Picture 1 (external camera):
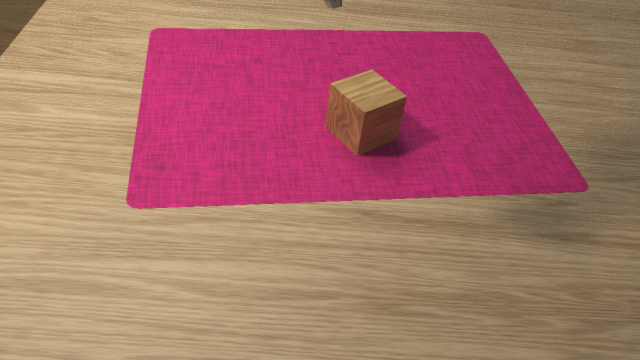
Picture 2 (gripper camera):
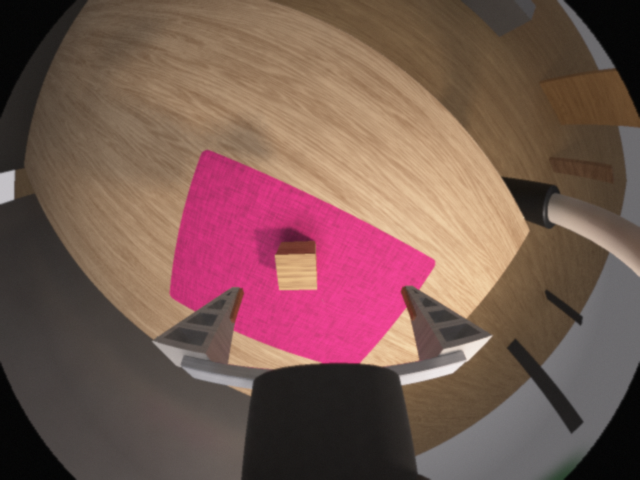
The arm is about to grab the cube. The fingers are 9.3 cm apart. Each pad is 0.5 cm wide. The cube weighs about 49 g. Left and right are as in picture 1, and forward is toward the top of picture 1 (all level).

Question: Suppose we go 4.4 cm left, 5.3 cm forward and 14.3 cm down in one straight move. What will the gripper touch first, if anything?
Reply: The cube
